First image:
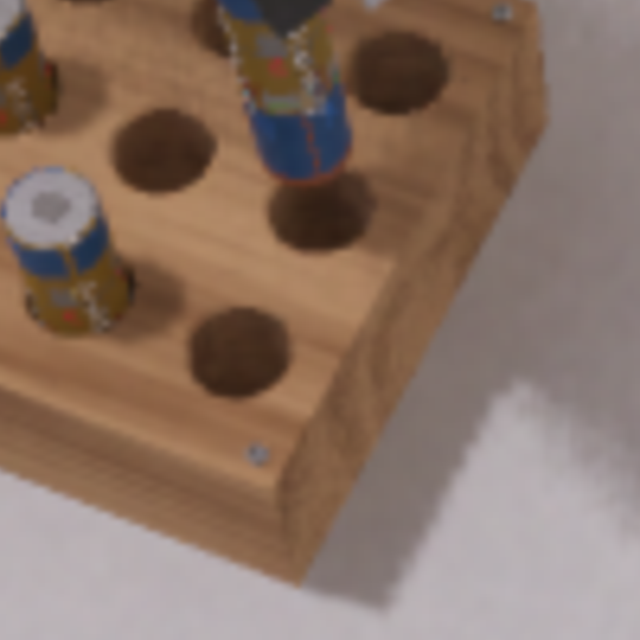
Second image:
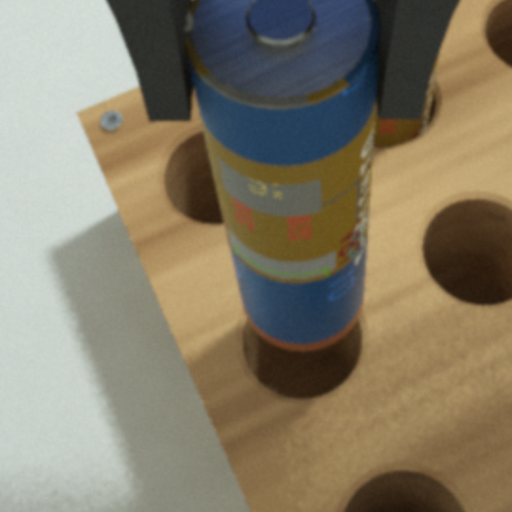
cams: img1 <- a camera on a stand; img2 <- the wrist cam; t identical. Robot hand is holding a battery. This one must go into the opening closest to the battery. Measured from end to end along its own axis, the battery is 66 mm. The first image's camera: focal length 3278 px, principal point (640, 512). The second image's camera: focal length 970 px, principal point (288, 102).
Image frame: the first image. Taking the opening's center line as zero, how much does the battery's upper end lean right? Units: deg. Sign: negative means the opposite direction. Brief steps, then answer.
Tip at (305, 147)
30 mm back along its center line: (283, 58)
If it were straight, that would be at (285, 56)
The difference has a component of 2.4 px left
At about 5.54 px/mm, that's 2.4 / 5.54 = 0.4 mm
Its upper end leans asin(0.4 / 30) = 1° that way, so its tip points right
Final answer: -1
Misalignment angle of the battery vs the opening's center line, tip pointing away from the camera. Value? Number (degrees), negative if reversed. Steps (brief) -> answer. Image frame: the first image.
Tip at (305, 147)
30 mm back along its center line: (283, 58)
If it were straight, that would be at (285, 56)
The difference has a component of 1.4 px towards the camera
At about 4.56 px/mm, that's 1.4 / 4.56 = 0.3 mm
Its upper end leans asin(0.3 / 30) = 1° that way, so its tip points away from the camera
Final answer: 1
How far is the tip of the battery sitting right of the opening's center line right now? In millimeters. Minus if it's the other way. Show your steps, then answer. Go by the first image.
Tip at (305, 147), opening at (319, 207)
Gap along the axis ≈ 20.5 mm
Pushed straight in, it lands at (318, 204)
Its miss has a component of 1.3 px left
Scale that way ≈ 5.15 px/mm
Offset = 1.3 / 5.15 = 0.3 mm
Final answer: -0.3
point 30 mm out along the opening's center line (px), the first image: (301, 121)
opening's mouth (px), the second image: (302, 336)
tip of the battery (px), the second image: (302, 291)
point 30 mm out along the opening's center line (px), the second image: (295, 266)
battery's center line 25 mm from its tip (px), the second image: (296, 216)
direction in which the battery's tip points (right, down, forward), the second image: [0.04, 0.54, 0.84]
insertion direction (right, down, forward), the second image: [0.04, 0.53, 0.85]
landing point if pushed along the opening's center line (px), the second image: (306, 336)
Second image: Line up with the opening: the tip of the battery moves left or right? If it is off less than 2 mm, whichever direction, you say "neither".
neither
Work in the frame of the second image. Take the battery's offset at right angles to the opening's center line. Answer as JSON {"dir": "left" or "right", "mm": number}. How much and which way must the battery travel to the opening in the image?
{"dir": "left", "mm": 0.7}
